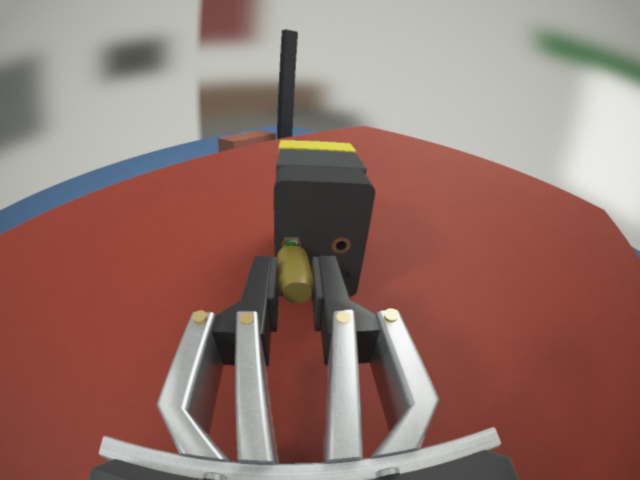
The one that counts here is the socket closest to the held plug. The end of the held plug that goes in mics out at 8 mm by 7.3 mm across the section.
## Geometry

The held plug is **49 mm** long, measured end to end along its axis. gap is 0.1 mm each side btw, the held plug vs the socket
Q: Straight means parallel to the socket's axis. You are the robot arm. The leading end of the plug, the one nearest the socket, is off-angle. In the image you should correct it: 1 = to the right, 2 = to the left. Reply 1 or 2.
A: 1

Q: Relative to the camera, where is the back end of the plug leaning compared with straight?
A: Toward the camera
